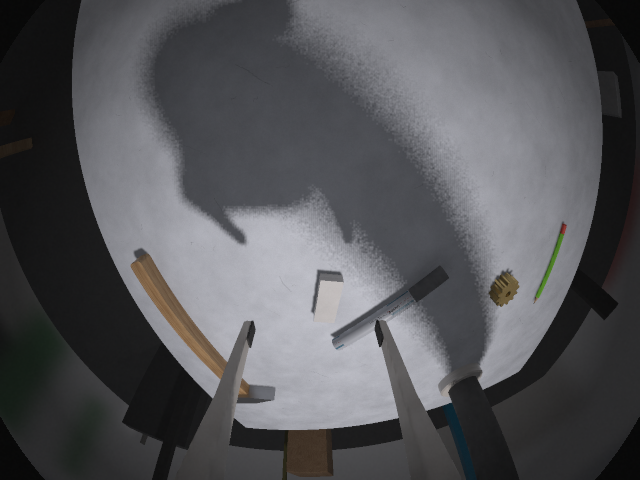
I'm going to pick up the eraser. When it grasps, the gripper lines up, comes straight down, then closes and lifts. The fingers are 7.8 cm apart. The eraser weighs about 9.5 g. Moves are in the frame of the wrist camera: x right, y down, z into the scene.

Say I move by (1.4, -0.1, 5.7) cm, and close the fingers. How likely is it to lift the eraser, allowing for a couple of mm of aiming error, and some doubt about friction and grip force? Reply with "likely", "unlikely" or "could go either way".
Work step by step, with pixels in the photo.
Open fingertips: (287, 301) and (375, 300)
Their height above the table: 2.0 cm
Way in: clear.
Between the pads: nothing. They close 0.8 cm short of it.
Answer: unlikely
